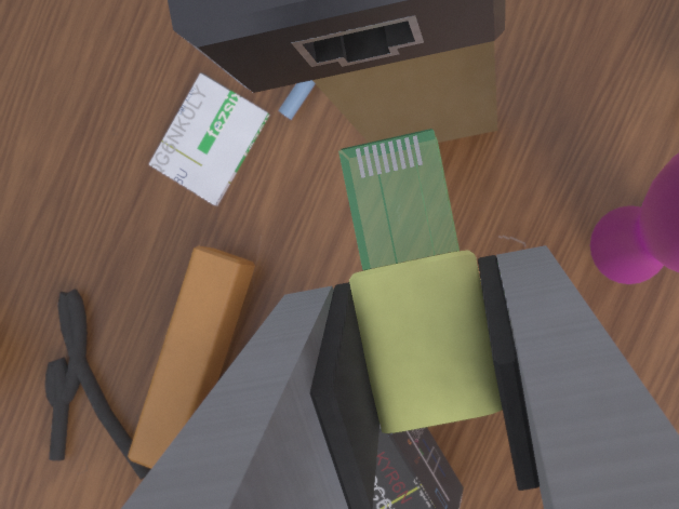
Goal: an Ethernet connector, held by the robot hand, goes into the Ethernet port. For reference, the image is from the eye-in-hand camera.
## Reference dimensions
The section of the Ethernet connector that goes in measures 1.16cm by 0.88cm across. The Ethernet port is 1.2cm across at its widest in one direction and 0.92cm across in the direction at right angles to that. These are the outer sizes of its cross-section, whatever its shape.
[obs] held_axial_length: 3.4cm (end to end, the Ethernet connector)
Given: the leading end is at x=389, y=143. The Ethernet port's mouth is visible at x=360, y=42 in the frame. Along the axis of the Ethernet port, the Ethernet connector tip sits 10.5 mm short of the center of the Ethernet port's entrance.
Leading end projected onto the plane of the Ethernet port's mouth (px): x=373, y=59

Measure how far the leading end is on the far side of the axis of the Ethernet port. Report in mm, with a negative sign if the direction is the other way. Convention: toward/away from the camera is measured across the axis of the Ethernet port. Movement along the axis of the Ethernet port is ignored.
6.5

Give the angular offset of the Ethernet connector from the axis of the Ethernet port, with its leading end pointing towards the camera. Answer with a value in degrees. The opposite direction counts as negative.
0

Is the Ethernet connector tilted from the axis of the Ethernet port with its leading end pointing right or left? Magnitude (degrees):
1 deg left

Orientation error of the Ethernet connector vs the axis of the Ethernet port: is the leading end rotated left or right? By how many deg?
1 deg left
